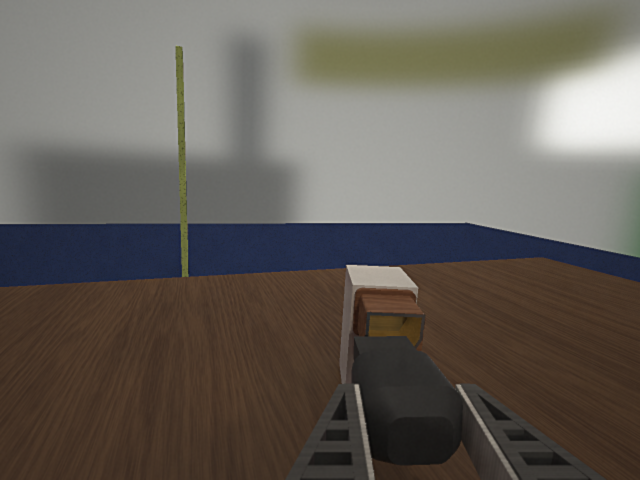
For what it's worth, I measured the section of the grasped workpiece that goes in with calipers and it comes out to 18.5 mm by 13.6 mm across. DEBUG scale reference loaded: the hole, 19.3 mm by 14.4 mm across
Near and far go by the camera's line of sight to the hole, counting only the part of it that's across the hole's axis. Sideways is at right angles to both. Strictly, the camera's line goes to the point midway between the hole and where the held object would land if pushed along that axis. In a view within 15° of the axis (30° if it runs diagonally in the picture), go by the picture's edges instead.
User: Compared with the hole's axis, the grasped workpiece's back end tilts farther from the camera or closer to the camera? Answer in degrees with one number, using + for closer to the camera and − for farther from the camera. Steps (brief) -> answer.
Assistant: If it were straight, the grasped workpiece would be seen about 32° from end-on
It's seen about 27° from end-on
Its back end leans 32 - 27 = 5° closer to the camera, so its tip points farther from the camera
Answer: +5

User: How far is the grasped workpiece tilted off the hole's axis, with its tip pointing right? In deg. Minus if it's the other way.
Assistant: -3

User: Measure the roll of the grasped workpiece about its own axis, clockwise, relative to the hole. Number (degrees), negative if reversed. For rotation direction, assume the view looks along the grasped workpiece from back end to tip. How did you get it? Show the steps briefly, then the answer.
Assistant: Across its tip, its midline runs from (353, 355) to (405, 354)
Matched to the hole, that would run from (353, 353) to (405, 355)
So it's rolled about 3° counterclockwise
Answer: -3

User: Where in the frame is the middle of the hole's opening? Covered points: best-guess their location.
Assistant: (394, 334)

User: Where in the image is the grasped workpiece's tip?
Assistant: (379, 354)

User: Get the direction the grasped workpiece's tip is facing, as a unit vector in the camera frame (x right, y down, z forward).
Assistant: [-0.03, -0.10, 0.99]

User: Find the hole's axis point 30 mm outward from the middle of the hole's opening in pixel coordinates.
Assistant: (418, 383)

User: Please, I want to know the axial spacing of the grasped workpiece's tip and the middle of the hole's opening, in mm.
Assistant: 7.5

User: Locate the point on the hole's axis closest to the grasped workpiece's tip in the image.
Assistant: (399, 344)

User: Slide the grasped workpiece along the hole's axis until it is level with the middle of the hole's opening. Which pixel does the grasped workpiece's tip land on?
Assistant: (375, 344)
